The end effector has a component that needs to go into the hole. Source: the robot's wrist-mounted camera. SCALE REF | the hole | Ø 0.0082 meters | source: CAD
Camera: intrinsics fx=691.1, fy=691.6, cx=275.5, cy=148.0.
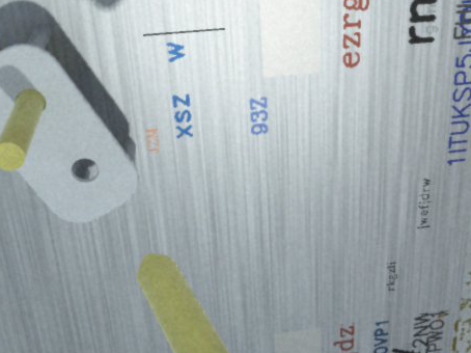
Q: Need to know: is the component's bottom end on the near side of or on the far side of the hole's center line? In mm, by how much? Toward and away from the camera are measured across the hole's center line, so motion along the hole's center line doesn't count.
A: 24.3 mm to the near side

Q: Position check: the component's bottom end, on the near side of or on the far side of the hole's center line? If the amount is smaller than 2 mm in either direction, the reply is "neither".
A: Near side

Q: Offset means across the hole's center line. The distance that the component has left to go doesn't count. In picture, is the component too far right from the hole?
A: Yes

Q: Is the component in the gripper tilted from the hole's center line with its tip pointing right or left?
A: Left
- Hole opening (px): (85, 170)
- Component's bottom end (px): (149, 259)
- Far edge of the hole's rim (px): (84, 182)
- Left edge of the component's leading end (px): (142, 259)
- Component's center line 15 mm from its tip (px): (175, 305)
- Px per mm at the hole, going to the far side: 2.9
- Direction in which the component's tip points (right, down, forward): [-0.44, -0.41, 0.80]
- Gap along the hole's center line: 79.7 mm
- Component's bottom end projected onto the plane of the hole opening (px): (150, 102)
